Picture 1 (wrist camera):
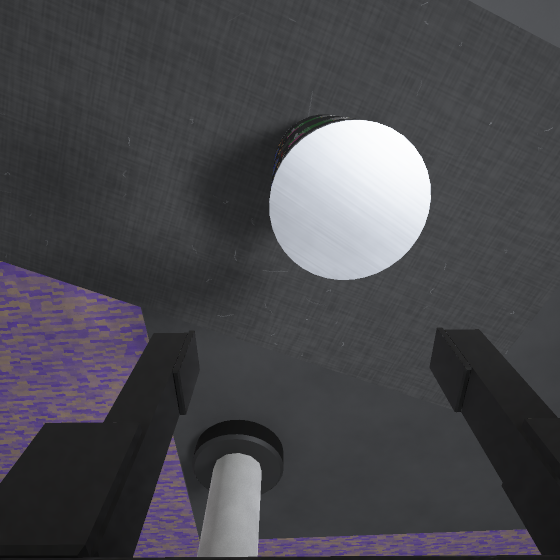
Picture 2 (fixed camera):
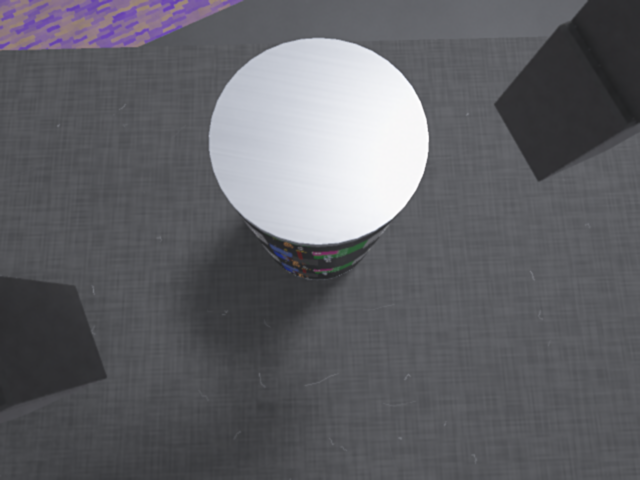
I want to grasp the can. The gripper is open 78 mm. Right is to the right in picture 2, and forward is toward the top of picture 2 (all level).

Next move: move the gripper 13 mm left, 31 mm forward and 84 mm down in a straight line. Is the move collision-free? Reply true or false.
false
